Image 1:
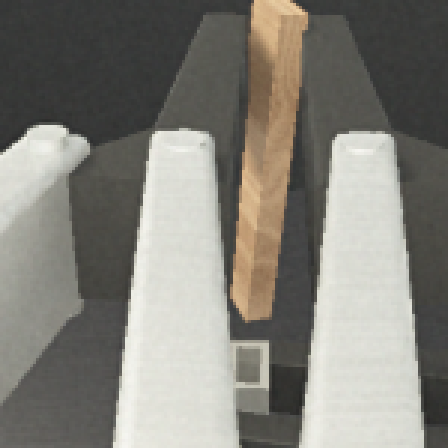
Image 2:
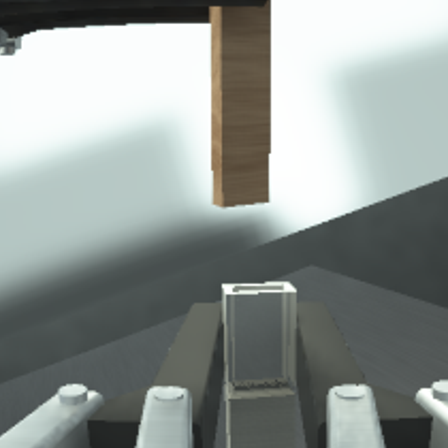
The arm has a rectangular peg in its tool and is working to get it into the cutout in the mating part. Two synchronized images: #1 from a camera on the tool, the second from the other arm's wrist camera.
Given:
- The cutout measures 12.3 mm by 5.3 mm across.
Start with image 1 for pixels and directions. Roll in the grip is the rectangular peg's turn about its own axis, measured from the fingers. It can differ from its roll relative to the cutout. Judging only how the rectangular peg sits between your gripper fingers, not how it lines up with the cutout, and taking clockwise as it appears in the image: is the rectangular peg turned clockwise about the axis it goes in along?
No
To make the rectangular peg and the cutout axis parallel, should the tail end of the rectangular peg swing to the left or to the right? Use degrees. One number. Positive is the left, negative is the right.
5
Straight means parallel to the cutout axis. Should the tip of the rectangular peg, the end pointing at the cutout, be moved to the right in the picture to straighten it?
Yes
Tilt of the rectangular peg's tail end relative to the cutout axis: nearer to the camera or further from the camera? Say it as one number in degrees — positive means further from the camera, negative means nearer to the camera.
0
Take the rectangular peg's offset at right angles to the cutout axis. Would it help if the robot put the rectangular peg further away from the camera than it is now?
Yes
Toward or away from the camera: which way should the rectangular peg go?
Away from the camera
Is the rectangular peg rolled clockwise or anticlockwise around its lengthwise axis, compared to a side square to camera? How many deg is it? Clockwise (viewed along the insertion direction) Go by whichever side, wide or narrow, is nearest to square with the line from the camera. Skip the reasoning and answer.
Anticlockwise, 24°
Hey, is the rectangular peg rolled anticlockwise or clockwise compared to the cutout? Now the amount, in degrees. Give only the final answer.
Anticlockwise, 22°
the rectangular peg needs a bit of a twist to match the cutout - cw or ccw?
cw
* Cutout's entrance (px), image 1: (248,364)
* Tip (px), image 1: (247,301)
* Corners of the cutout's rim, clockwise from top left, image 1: (236,347), (261,347), (259,383), (234,382)
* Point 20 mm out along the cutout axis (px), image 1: (247,290)
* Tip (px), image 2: (241,203)
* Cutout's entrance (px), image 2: (258,288)
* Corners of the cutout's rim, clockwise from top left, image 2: (230,286), (282,284), (286,289), (233,291)
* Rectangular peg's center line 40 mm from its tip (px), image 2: (240,24)
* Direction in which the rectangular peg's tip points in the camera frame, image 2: [0.00, 0.96, 0.27]
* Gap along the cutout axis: 20 mm
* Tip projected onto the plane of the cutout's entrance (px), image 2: (242,288)
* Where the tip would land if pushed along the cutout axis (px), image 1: (247,375)
